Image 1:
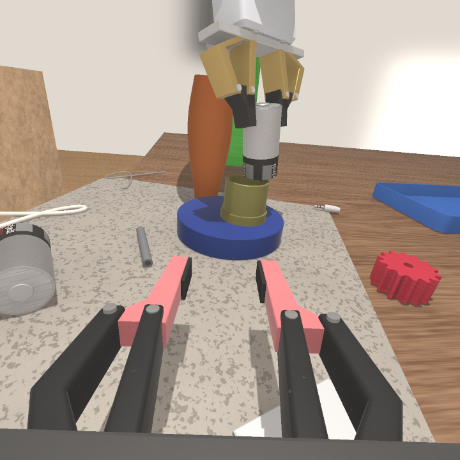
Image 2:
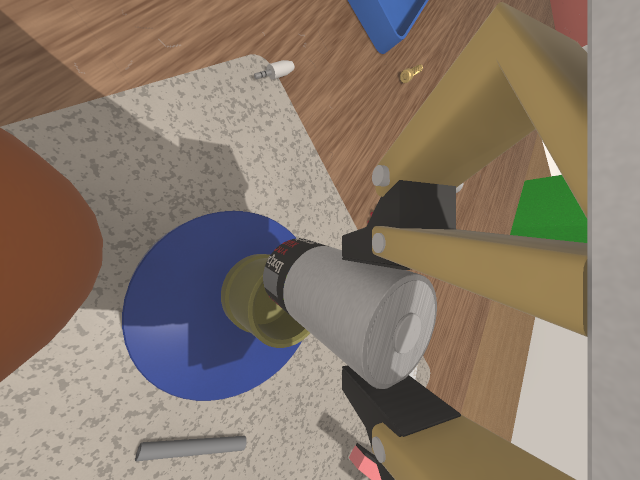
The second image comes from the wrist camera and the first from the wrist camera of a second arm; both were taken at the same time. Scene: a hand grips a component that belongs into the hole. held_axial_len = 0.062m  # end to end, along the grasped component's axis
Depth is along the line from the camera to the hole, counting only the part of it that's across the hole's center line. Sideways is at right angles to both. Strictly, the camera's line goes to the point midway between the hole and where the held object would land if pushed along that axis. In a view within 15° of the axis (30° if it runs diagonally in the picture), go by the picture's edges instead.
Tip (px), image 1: [259, 173]
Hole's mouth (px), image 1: [247, 179]
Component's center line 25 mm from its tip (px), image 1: [260, 148]
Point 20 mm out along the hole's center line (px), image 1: [250, 157]
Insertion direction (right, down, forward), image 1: [-0.09, 0.89, 0.44]
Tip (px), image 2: [295, 272]
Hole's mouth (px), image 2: [290, 304]
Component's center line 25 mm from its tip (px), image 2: [327, 289]
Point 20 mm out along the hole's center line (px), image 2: [313, 314]
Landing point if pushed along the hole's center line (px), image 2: [291, 271]
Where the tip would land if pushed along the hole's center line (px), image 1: [259, 177]

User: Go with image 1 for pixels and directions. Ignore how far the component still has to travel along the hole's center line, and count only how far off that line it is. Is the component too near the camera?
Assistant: No

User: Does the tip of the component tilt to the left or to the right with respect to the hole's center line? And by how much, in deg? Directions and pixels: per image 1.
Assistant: 6.1° right

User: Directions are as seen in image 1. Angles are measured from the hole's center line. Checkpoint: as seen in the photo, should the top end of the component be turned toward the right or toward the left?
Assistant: right

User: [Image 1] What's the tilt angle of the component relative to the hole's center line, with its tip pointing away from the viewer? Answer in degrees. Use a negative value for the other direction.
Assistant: +7.5
